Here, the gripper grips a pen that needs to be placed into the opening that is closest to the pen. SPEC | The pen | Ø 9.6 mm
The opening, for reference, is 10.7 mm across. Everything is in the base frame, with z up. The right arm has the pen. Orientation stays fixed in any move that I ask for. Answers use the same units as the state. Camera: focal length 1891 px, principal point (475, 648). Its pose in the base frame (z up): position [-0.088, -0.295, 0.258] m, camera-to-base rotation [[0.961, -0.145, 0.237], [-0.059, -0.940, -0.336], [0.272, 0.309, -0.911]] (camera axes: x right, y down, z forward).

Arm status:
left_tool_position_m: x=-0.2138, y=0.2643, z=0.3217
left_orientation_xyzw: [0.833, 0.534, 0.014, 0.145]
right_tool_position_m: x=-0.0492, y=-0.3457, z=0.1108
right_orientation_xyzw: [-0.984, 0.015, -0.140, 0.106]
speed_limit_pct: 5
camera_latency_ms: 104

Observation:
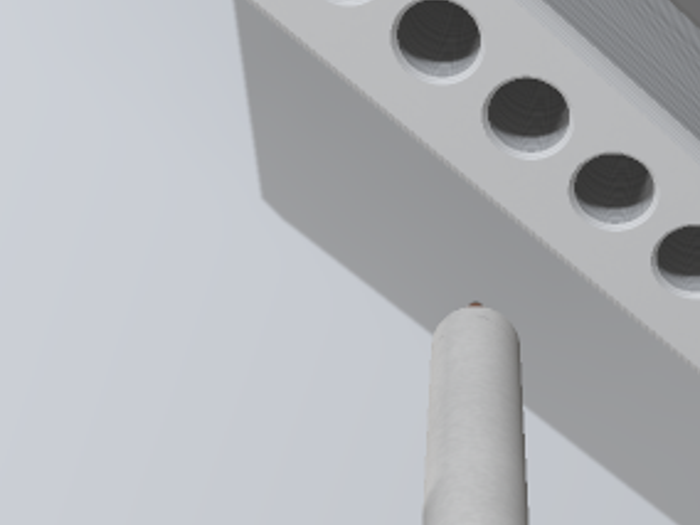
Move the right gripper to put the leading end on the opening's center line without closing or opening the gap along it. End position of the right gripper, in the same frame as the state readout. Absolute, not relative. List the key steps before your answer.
Now at x=-0.0492, y=-0.3457, z=0.1108
Move by x=0.0015, y=-0.0002, z=0.0006
x: -0.0492 + 0.0015 = -0.0477
y: -0.3457 - 0.0002 = -0.3459
z: 0.1108 + 0.0006 = 0.1114
=> x=-0.0477, y=-0.3459, z=0.1114
